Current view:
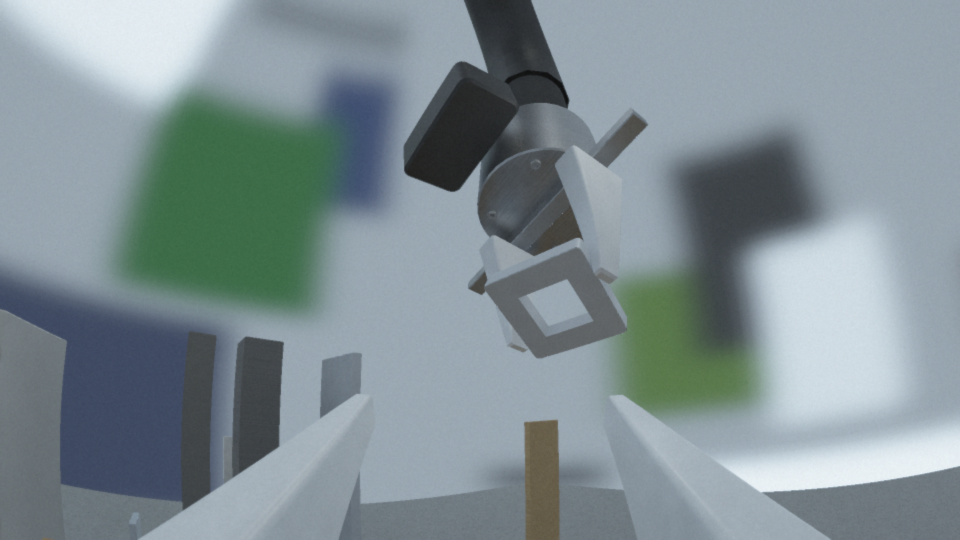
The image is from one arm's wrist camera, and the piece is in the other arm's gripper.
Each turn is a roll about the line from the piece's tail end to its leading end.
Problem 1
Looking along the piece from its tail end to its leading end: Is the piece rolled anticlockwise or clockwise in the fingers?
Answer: Anticlockwise
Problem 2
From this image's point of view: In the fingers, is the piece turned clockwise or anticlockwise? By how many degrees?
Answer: 20 degrees clockwise
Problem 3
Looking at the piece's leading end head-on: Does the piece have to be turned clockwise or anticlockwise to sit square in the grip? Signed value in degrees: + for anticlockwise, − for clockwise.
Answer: 20
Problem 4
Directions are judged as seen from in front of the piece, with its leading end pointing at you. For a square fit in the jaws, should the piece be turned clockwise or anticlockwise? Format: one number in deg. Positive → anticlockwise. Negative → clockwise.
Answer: 20
